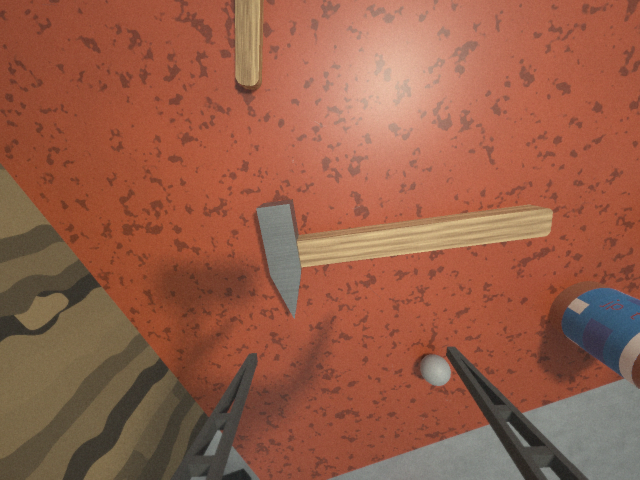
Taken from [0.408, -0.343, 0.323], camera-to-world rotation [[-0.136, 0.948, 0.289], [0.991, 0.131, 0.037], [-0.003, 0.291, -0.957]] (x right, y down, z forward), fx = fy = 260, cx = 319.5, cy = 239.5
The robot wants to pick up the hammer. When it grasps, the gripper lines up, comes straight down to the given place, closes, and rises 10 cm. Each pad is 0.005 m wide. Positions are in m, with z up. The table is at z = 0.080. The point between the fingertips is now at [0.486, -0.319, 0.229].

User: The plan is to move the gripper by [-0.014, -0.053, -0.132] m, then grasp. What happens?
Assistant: It's held firmly, and lifts cleanly.

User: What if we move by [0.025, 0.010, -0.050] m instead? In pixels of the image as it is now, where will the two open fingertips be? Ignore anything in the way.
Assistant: [288, 335] and [414, 331]

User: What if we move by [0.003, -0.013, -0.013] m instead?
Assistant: [236, 340] and [406, 334]
